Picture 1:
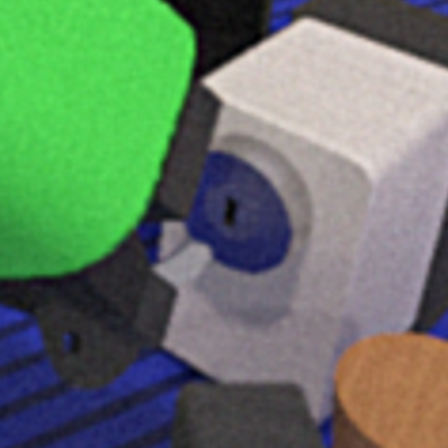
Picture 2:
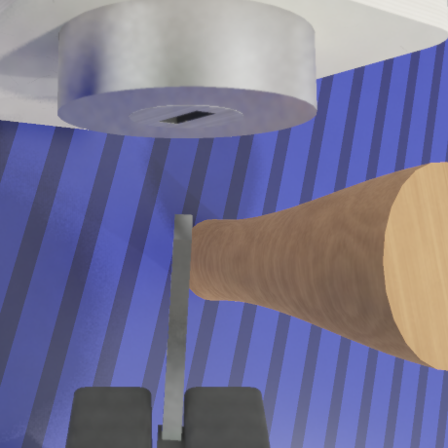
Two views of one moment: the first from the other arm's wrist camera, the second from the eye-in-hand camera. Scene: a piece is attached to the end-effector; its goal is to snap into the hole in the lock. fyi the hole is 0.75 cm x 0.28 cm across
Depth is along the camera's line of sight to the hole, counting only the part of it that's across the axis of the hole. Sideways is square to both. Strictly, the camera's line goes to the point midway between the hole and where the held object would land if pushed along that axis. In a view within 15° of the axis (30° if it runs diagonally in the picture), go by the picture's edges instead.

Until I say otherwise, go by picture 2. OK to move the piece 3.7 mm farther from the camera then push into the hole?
No. That move goes the wrong way. Tilt the piece's tail end 3 degrees right and 2 degrees farther from the camera, pivoting on its tip. Twist it 34 degrees clockwise, as seen from its tail end. Move the piece 3.7 mm closer to the camera. Then push it straight in.
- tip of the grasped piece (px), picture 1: (206, 251)
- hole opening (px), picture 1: (230, 212)
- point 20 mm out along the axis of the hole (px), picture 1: (174, 255)
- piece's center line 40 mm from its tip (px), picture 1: (69, 341)
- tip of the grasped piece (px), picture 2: (183, 215)
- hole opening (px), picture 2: (186, 117)
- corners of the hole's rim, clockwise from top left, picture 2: (157, 121), (196, 110), (216, 113), (177, 123)
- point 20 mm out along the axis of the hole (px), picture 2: (186, 298)
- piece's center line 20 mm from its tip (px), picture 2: (173, 395)
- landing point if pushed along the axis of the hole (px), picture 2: (183, 123)
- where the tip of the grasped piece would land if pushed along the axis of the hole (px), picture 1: (236, 228)
